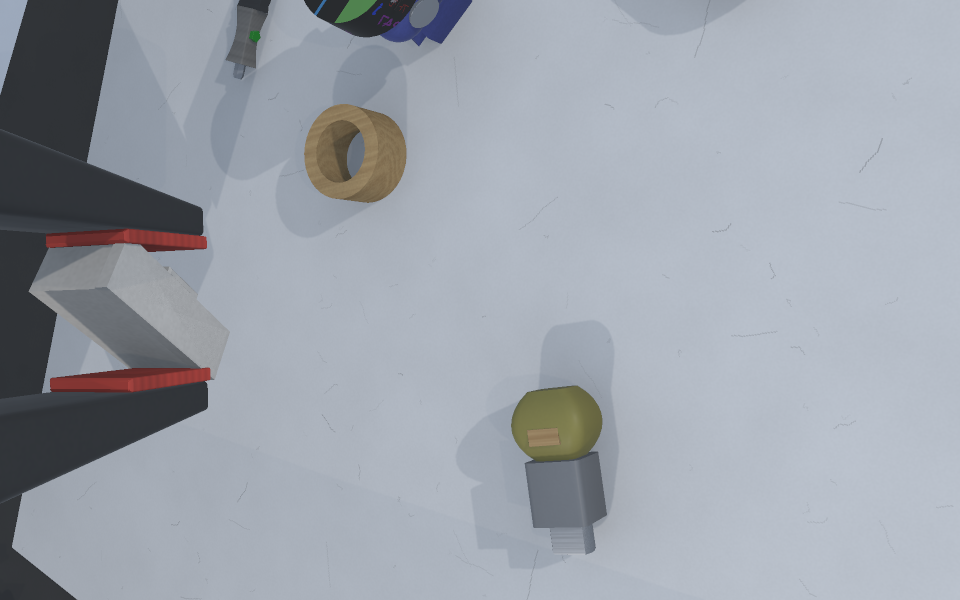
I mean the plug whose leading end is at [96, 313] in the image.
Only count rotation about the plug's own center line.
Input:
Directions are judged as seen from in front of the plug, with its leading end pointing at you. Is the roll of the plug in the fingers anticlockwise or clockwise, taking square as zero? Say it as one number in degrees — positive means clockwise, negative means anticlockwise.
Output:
-32
